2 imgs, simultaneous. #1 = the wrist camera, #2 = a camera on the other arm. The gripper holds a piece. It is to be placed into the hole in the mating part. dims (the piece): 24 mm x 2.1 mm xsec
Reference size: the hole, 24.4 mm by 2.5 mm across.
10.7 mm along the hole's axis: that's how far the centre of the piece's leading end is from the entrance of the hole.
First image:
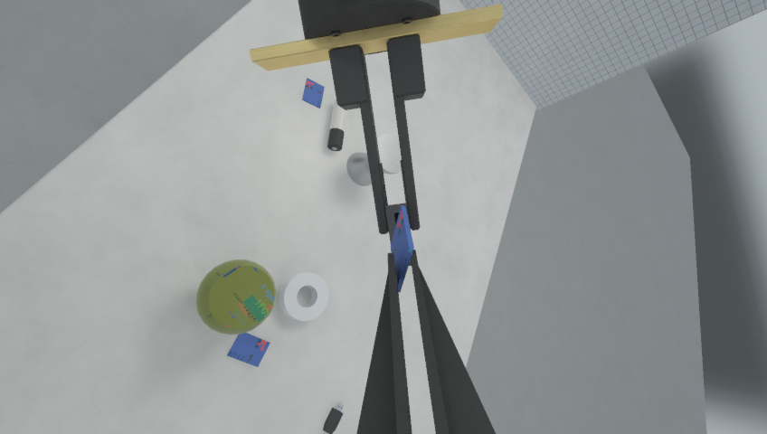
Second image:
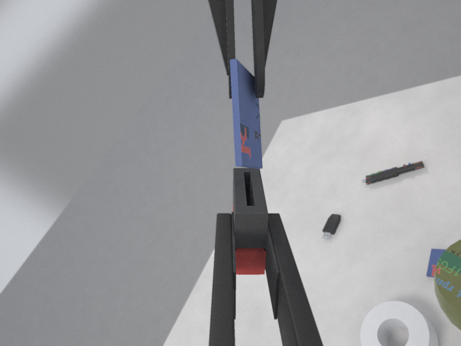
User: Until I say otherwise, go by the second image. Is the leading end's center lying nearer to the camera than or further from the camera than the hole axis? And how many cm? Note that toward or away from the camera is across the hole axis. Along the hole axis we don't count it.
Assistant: nearer, 0.59 cm
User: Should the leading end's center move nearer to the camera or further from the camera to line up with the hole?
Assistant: further
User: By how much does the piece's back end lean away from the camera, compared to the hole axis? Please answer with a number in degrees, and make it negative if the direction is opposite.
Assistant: 29
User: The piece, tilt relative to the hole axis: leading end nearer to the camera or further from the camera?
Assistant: nearer
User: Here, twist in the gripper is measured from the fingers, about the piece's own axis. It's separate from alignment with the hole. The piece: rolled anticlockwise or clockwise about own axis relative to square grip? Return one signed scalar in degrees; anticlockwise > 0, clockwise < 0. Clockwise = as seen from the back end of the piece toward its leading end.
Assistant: -19
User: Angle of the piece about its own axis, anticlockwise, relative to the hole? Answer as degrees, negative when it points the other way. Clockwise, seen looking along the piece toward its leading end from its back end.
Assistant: -19
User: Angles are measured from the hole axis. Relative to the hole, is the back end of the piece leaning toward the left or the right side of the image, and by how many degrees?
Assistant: Toward the left side, 5 degrees
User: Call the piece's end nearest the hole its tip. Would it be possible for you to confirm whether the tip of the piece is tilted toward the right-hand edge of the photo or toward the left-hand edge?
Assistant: It is tilted toward the right-hand edge.
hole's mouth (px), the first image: (399, 236)
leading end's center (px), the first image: (397, 226)
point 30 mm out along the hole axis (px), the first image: (397, 244)
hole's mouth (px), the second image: (248, 187)
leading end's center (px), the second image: (250, 167)
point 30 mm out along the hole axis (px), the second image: (251, 104)
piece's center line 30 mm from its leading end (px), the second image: (245, 76)
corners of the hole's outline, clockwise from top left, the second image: (243, 172), (250, 172), (254, 206), (246, 206)
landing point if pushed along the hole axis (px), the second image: (249, 196)
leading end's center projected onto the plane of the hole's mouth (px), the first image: (398, 224)
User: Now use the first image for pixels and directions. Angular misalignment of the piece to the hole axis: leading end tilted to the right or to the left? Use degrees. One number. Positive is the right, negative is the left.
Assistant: -7
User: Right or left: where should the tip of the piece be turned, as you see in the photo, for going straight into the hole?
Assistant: right
